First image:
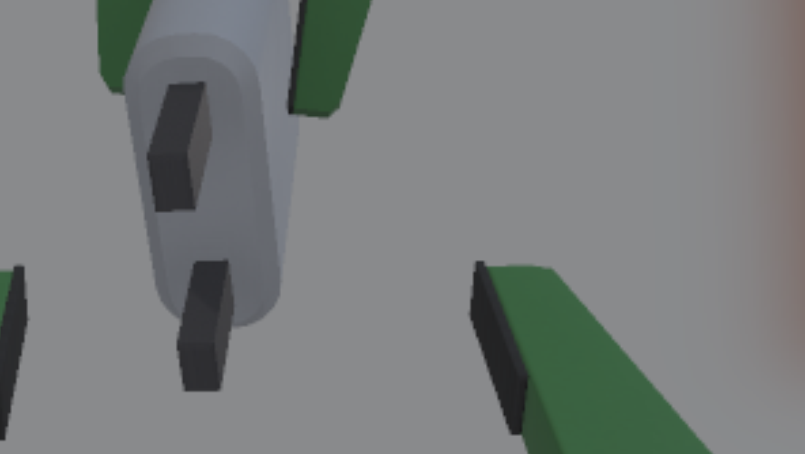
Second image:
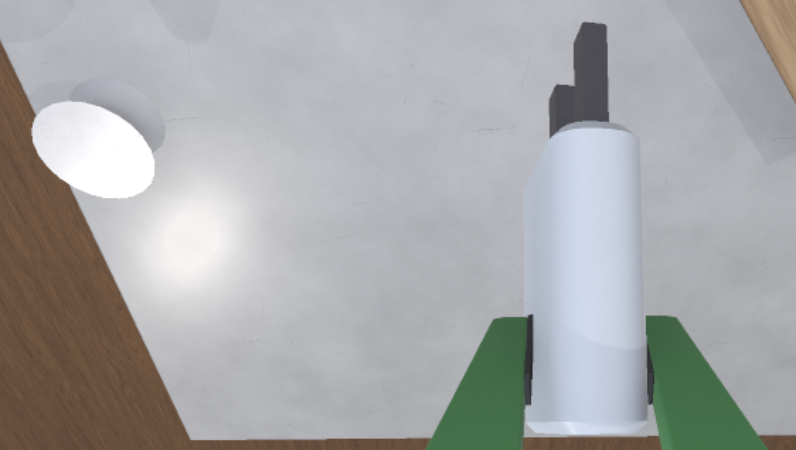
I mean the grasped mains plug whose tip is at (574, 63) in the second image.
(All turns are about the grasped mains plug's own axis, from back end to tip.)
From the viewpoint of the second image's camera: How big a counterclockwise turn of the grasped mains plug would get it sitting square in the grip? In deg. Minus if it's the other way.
11.2

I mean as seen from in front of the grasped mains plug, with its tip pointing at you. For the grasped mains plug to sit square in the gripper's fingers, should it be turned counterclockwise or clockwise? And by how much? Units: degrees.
clockwise, 11.2 degrees

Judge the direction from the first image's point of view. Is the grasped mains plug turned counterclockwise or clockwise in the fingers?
counterclockwise

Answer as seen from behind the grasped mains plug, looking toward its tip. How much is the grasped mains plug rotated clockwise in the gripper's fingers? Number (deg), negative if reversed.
11.2
